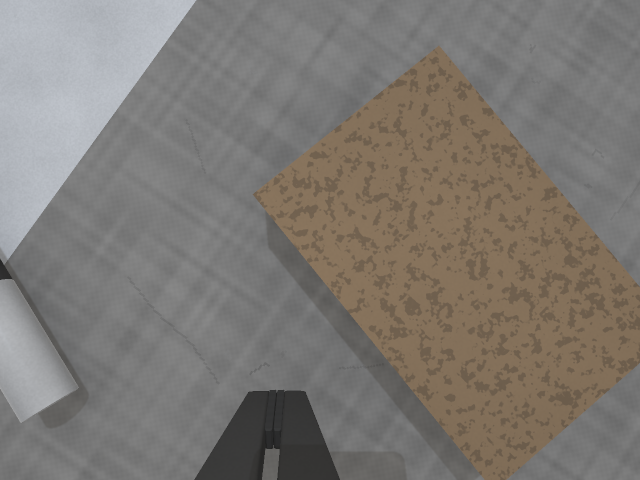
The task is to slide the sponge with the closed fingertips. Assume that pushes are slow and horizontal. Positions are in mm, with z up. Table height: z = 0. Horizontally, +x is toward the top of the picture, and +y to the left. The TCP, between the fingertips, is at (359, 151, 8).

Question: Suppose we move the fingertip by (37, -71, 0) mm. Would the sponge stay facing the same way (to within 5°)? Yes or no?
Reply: No

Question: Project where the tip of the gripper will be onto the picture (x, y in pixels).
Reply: (501, 279)
